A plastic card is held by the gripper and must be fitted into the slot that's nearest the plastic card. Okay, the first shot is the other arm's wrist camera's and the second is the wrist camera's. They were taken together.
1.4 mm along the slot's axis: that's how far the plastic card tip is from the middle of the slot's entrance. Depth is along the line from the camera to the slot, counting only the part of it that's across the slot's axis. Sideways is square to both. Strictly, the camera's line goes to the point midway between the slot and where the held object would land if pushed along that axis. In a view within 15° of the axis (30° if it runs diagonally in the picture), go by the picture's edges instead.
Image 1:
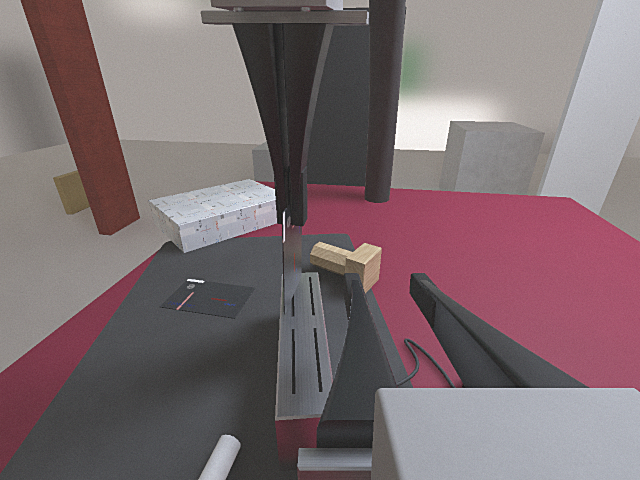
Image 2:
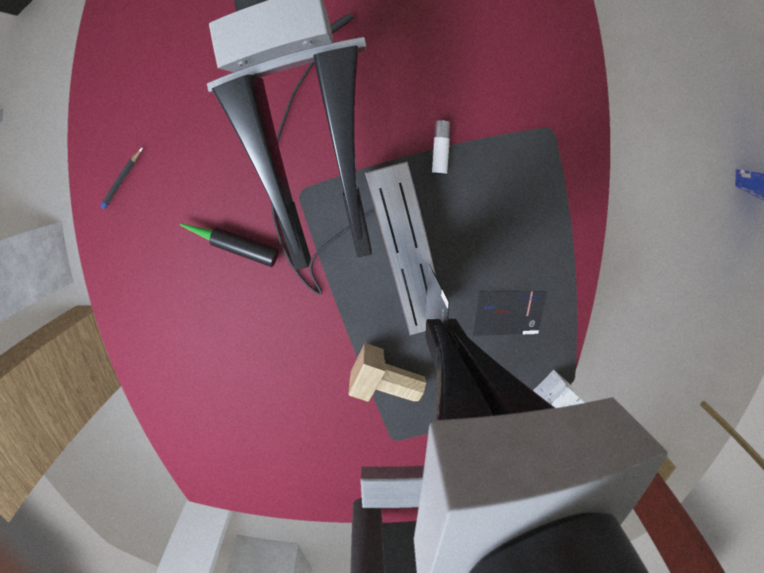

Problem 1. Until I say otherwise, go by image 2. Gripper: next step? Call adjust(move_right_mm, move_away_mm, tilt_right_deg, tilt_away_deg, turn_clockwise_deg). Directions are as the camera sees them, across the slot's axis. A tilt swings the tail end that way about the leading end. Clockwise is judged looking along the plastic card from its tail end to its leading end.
adjust(0.4, 0.1, 2, 1, -15)
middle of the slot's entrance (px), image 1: (292, 295)
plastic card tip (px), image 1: (293, 294)
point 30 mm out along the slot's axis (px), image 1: (291, 265)
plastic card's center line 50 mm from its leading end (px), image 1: (293, 242)
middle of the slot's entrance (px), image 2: (427, 293)
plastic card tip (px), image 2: (427, 294)
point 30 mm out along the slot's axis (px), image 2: (433, 307)
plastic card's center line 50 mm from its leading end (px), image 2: (436, 318)
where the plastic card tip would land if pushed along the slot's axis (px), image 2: (427, 293)
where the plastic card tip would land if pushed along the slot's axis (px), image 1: (293, 295)
